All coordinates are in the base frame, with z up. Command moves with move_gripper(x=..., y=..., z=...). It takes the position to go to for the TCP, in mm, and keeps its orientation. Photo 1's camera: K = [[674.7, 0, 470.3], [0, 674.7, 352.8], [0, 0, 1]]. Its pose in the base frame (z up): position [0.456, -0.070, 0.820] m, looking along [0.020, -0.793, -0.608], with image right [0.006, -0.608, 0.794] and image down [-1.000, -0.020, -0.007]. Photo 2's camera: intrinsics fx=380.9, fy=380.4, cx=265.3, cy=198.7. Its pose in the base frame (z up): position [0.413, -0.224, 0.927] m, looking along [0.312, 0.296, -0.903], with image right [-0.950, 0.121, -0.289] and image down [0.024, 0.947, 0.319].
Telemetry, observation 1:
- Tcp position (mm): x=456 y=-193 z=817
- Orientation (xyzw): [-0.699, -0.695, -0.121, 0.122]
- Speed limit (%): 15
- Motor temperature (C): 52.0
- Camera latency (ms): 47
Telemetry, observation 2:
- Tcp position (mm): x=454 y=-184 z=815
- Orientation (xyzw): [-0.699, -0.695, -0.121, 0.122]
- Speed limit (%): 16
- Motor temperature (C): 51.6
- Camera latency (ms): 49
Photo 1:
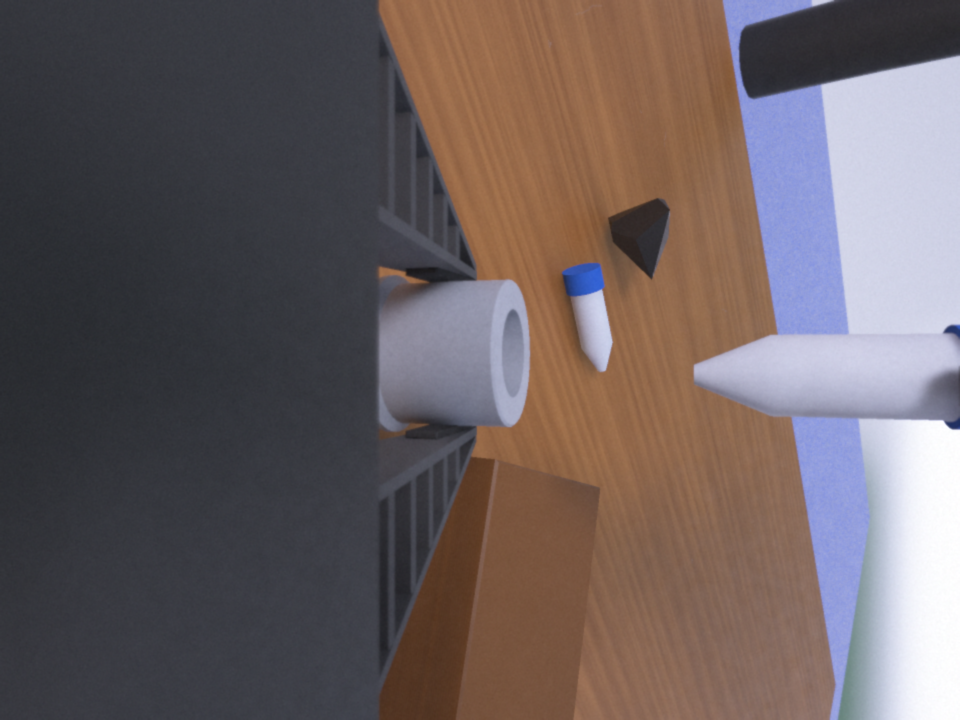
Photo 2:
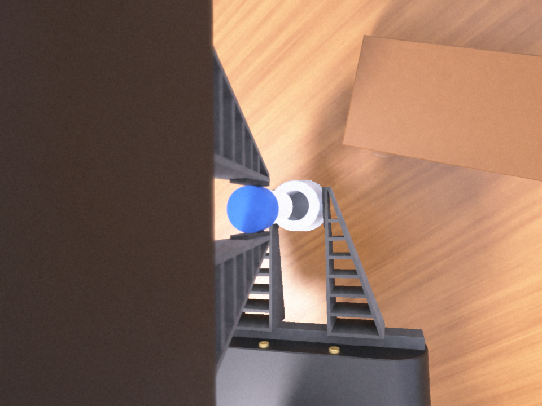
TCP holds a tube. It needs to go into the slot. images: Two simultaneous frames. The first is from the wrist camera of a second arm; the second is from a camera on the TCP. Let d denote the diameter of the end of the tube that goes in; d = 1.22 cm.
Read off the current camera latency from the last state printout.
49 ms

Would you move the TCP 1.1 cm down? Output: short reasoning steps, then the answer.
Now at x=454 y=-184 z=815
Move by x=0 y=0 z=-11
x: 454 + 0 = 454
y: -184 + 0 = -184
z: 815 - 11 = 804
Answer: move_gripper(x=454, y=-184, z=804)

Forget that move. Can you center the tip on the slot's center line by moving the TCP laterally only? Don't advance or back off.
move_gripper(x=457, y=-184, z=815)
